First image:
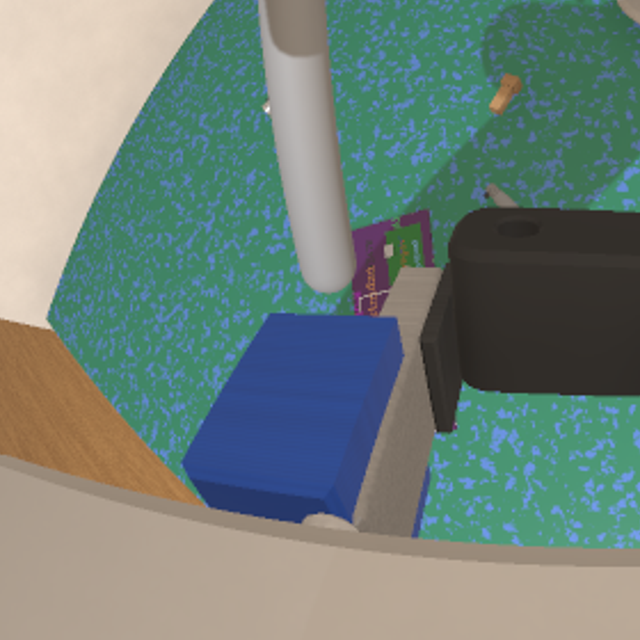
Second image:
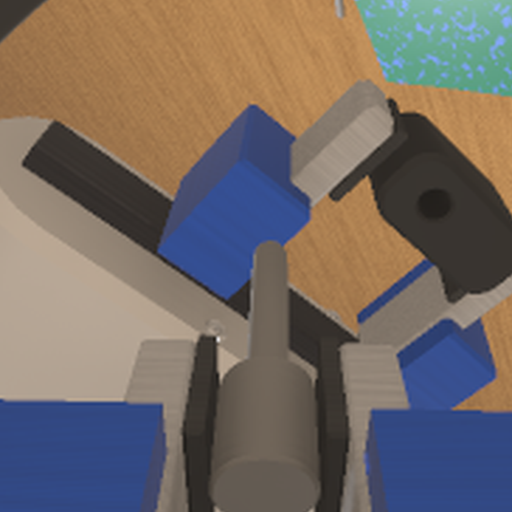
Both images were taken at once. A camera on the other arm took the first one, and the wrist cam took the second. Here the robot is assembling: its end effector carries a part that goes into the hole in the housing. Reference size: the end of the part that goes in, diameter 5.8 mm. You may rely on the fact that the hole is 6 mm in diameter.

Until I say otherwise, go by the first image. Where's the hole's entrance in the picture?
(518, 225)

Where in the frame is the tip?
(333, 288)

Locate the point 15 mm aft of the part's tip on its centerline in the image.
(307, 146)

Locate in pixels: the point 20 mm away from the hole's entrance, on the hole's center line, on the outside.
(518, 81)

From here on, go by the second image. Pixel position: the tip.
(270, 249)

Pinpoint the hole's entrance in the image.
(435, 205)

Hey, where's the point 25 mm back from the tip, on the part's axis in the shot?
(268, 337)

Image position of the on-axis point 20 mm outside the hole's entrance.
(459, 264)

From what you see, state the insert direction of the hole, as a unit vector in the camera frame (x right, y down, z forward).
[0.00, -0.68, 0.73]

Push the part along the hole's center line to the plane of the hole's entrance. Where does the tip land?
(270, 237)

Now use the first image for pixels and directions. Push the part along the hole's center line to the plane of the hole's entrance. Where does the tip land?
(341, 323)

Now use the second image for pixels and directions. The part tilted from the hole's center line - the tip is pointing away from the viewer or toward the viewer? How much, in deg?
0°

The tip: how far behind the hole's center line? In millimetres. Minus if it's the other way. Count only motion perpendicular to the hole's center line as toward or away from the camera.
0.5

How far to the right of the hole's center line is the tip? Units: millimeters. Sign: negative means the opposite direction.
-29.4

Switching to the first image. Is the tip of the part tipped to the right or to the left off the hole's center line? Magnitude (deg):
0°
